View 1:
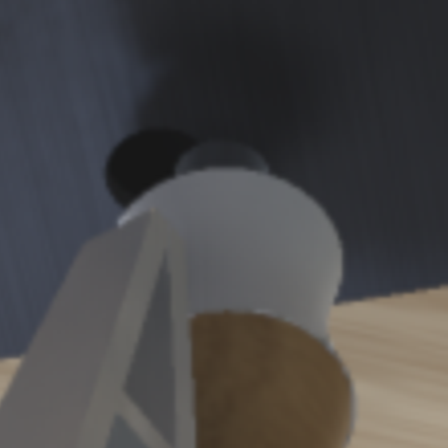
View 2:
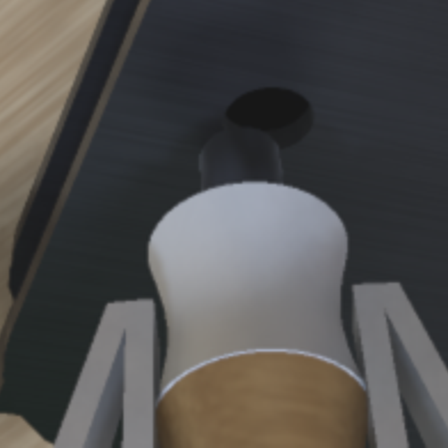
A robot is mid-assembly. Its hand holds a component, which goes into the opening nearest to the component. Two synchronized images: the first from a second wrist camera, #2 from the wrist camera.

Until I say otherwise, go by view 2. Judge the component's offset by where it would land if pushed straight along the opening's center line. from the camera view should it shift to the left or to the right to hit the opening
to the right
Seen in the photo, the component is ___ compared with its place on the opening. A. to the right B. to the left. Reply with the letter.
B
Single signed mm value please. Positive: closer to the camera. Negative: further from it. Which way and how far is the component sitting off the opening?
-3.5
